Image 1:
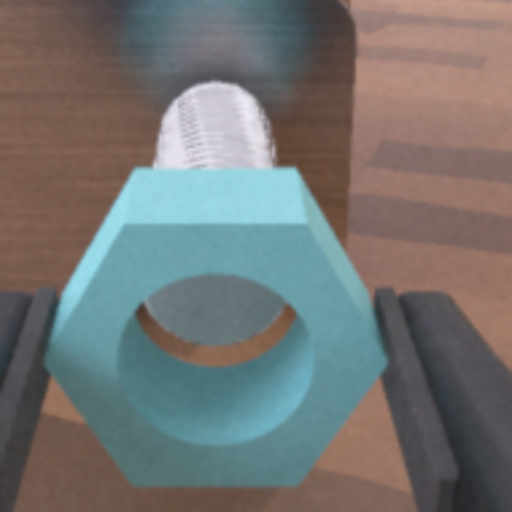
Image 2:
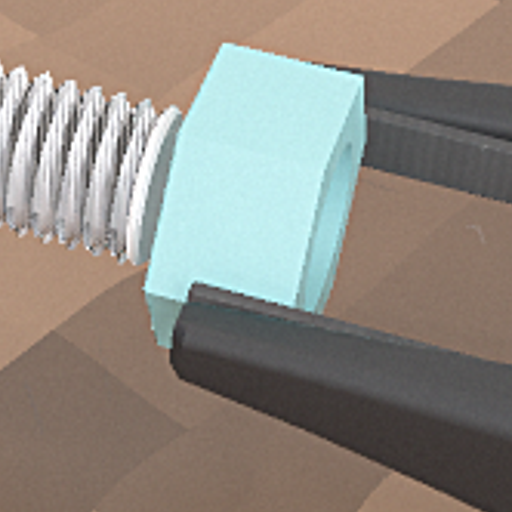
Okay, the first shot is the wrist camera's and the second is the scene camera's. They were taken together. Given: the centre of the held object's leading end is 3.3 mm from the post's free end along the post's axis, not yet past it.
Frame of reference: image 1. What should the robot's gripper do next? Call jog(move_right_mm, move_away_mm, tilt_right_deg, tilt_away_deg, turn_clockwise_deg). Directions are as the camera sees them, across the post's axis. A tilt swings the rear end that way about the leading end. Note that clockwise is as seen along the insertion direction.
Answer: jog(0.0, 0.2, 0, 0, 0)
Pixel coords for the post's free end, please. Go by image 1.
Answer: (215,281)
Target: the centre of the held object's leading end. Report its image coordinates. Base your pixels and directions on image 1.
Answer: (215,291)
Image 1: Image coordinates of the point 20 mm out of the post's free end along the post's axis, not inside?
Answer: (215,362)
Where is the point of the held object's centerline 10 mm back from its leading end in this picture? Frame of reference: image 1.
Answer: (215,331)
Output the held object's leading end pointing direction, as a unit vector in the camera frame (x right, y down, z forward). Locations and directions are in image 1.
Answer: [0.00, -0.38, 0.93]
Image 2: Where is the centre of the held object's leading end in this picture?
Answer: (189,193)
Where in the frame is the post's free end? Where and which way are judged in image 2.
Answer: (162,188)
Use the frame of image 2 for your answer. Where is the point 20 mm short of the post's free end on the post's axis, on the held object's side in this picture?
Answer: (326,231)
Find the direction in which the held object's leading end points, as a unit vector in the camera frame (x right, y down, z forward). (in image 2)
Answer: [-0.94, -0.22, 0.27]
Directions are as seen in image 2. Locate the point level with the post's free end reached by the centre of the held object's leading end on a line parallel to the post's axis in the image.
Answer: (162,187)
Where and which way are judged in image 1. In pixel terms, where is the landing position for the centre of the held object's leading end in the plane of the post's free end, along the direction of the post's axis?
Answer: (215,279)
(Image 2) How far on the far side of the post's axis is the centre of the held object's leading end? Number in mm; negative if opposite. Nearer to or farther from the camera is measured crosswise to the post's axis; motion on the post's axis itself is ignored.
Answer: 0
